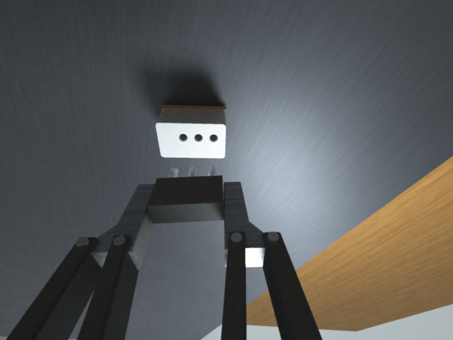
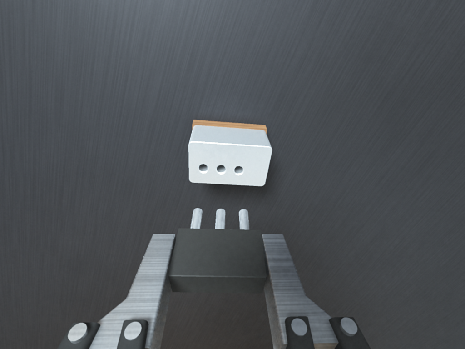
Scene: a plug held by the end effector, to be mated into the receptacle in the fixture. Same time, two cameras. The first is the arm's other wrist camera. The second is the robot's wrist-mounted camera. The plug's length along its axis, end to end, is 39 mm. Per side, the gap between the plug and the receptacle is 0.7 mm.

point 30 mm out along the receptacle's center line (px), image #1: (194, 160)
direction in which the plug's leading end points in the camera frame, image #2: [-0.01, -0.61, 0.79]
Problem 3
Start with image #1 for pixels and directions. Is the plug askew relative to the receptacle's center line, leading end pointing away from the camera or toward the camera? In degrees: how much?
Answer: away, 4 degrees
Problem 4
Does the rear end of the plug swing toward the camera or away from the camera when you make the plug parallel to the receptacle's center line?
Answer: away
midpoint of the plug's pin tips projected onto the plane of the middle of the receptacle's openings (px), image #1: (198, 137)
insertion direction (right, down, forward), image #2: [-0.04, -0.56, 0.83]
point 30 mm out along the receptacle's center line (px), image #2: (220, 198)
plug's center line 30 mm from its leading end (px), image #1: (188, 201)
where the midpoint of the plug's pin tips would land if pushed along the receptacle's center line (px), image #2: (221, 169)
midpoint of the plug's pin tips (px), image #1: (193, 169)
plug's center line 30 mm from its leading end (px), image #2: (218, 264)
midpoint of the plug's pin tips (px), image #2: (220, 211)
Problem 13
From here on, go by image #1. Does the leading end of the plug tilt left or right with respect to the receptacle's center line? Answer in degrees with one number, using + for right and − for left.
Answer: -1
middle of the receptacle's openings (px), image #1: (198, 137)
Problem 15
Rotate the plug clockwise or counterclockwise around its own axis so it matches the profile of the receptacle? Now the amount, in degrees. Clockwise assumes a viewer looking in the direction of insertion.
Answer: clockwise, 3 degrees
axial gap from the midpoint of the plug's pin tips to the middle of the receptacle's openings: 41 mm
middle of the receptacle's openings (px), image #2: (221, 169)
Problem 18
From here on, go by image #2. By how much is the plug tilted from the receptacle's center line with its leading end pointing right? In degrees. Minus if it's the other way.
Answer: 2
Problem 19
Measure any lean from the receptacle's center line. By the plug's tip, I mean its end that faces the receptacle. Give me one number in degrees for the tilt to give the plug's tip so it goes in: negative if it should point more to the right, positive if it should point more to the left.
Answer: +2°
